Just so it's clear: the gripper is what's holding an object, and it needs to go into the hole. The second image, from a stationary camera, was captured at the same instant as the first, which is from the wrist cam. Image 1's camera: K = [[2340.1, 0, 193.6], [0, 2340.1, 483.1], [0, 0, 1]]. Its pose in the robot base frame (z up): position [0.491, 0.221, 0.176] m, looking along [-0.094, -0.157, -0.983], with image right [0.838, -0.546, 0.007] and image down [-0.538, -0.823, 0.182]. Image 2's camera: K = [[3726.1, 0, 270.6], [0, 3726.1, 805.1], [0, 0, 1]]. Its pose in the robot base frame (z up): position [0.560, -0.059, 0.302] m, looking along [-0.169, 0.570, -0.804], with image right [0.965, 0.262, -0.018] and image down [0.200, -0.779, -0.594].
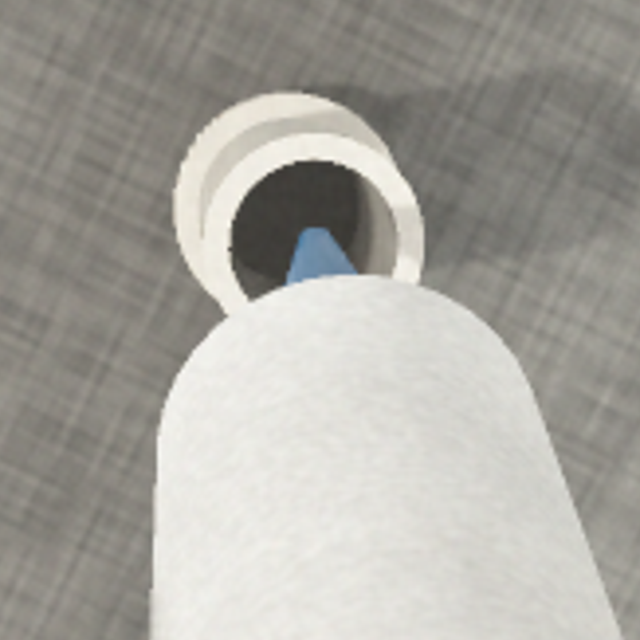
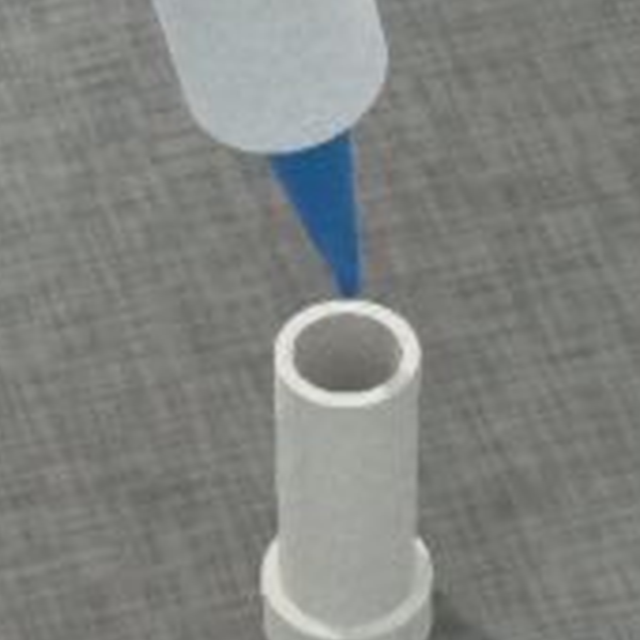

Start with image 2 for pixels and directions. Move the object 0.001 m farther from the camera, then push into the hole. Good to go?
No. That move goes the wrong way. Swing the object's back end 10° right and 9° farther from the camera, pivoting on its tip. Move the object 0.001 m closer to the camera. Then push it straight in.
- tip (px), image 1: (315, 243)
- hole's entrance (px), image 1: (313, 245)
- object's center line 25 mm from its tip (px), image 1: (337, 380)
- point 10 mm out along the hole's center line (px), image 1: (322, 258)
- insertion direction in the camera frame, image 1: [-0.01, -0.18, 0.98]
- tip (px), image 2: (350, 289)
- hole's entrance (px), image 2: (346, 353)
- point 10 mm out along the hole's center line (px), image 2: (346, 286)
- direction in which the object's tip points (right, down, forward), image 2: [0.19, 0.46, 0.87]
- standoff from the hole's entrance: 0.009 m
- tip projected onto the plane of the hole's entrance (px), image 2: (350, 347)
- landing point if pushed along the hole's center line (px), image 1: (308, 233)
